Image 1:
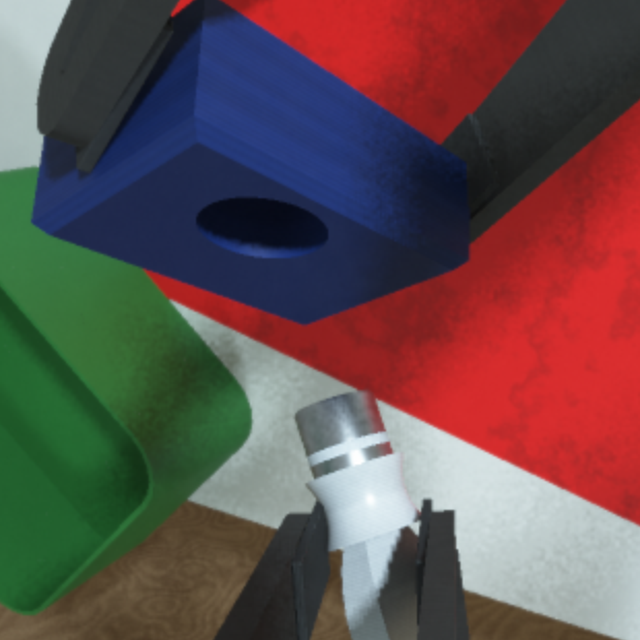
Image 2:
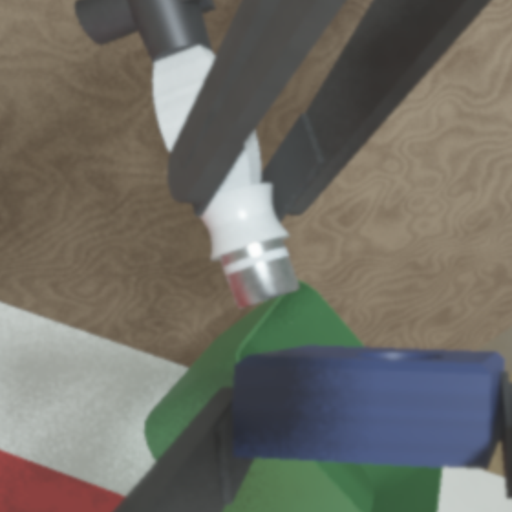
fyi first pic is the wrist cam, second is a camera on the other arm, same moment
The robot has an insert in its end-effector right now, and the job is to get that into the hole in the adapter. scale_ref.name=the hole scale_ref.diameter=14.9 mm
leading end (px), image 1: (333, 402)
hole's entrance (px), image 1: (263, 229)
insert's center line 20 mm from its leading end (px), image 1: (371, 521)
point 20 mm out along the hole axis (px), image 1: (253, 393)
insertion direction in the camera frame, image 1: [-0.03, -0.96, 0.29]
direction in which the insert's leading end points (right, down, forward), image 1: [-0.32, -0.94, 0.07]
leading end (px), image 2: (269, 298)
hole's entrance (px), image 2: (399, 355)
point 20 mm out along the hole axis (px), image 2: (403, 238)
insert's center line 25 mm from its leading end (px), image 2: (228, 183)
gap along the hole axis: 8.9 mm
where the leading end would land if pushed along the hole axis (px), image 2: (267, 341)
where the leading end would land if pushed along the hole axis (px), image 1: (335, 350)
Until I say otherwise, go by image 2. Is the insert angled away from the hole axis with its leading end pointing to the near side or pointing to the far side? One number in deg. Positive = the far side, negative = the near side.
0
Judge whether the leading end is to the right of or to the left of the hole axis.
left
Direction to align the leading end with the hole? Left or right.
right
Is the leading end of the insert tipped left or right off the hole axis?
right
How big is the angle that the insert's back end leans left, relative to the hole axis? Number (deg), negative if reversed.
21
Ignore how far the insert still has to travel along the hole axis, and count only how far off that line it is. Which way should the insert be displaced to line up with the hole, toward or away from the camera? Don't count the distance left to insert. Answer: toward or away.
toward
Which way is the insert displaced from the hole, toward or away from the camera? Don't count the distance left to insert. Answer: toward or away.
away
